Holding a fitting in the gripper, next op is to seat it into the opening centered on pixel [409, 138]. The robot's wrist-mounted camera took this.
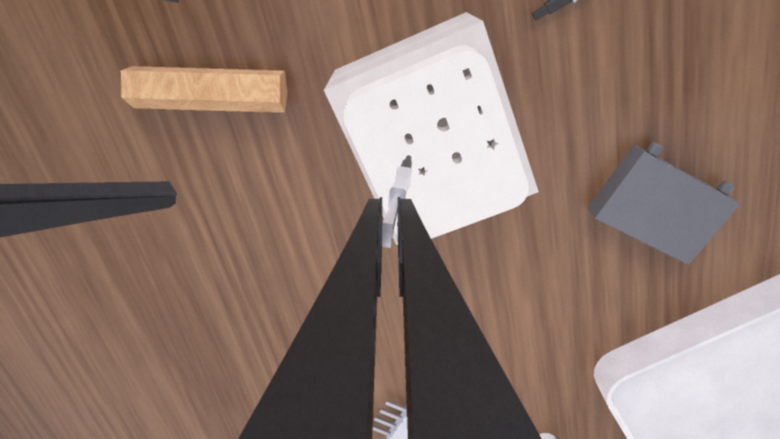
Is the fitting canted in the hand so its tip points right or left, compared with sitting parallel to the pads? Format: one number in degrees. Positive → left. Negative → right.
-8
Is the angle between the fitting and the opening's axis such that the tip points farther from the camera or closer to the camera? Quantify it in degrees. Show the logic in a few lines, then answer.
If it were straight, the fitting would be seen about 19° from end-on
It's seen about 22° from end-on
Its back end leans 22 - 19 = 3° farther from the camera, so its tip points closer to the camera
So: Closer, 3°
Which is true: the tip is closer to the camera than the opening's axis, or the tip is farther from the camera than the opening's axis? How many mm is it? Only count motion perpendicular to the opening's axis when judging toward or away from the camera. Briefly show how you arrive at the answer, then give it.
Tip at [408, 159], opening at [409, 138]
Gap along the axis ≈ 4.4 mm
Pushed straight in, it lands at [408, 156]
Its miss has a component of 17.1 px farther from the camera
Scale that way ≈ 2.41 px/mm
Offset = 17.1 / 2.41 = 7.1 mm
So: Farther, 7.1 mm
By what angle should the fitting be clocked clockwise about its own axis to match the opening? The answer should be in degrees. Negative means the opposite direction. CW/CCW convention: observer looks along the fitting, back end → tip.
-29
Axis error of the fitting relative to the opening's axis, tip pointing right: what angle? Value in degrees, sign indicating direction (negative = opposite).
8
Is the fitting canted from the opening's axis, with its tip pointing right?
Yes
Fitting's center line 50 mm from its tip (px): [391, 218]
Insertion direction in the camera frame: [0.00, -0.42, 0.91]
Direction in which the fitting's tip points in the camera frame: [0.14, -0.47, 0.87]
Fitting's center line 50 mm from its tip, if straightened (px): [413, 211]
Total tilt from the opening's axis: 8°
